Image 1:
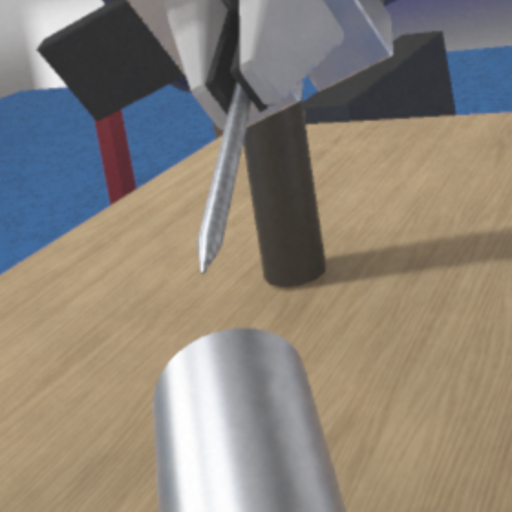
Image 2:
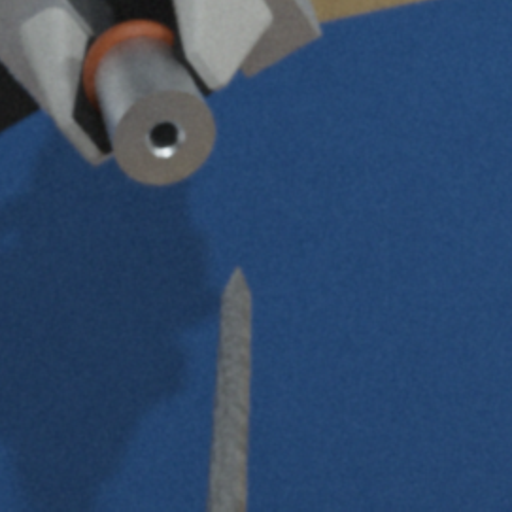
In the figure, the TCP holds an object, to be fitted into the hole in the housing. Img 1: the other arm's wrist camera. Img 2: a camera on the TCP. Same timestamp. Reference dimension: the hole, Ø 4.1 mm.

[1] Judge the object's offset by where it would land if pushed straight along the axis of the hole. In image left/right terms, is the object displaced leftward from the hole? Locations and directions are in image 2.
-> No
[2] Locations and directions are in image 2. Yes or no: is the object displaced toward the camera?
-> No
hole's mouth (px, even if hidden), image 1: (231, 393)
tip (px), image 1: (202, 272)
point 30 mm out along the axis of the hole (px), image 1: (201, 213)
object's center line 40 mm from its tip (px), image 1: (243, 92)
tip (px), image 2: (238, 269)
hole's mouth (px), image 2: (165, 137)
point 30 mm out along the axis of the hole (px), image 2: (218, 263)
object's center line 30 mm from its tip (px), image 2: (226, 507)
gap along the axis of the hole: 26 mm
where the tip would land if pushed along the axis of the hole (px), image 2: (189, 163)
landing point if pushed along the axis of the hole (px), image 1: (228, 441)
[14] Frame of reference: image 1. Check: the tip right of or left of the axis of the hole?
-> left
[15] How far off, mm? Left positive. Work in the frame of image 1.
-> 1 mm
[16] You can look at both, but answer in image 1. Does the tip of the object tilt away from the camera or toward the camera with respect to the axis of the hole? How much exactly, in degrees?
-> away, 7 degrees
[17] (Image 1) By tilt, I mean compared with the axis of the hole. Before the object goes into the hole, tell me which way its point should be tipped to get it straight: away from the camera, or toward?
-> Toward
